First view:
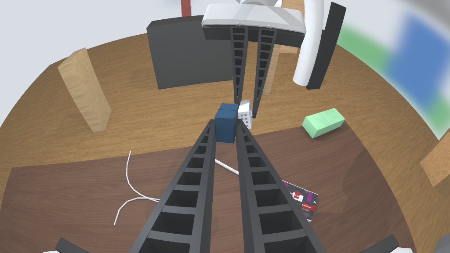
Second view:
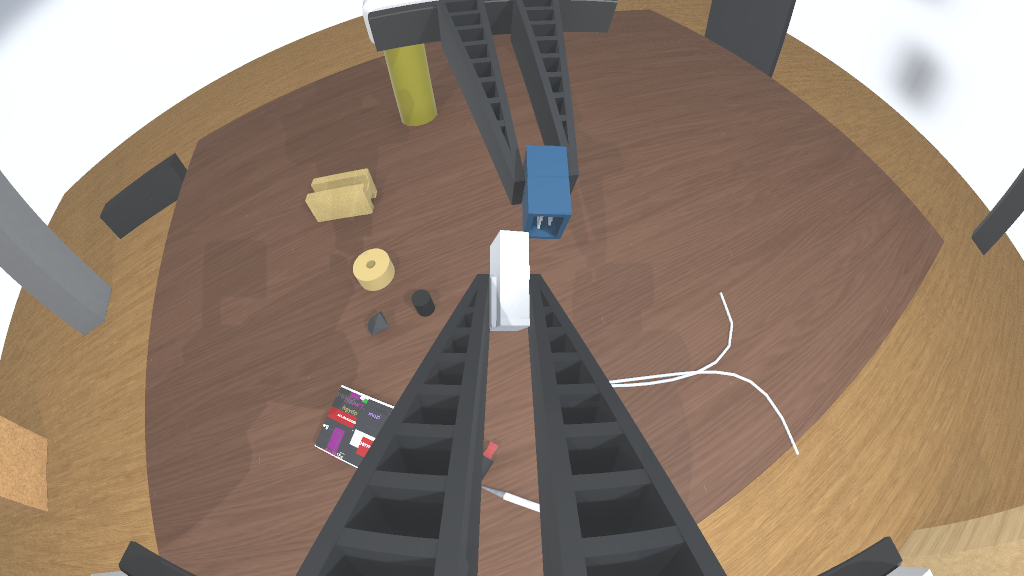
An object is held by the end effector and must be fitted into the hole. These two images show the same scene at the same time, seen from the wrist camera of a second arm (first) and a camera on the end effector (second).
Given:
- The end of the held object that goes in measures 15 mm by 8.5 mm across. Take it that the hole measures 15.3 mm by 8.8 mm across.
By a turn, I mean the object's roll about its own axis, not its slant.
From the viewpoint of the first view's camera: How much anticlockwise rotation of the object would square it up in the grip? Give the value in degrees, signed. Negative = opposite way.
-14
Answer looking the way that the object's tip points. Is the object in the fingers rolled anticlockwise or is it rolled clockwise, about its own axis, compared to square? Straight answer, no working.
Clockwise
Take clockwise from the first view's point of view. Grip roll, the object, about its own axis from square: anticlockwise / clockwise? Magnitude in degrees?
14 degrees anticlockwise
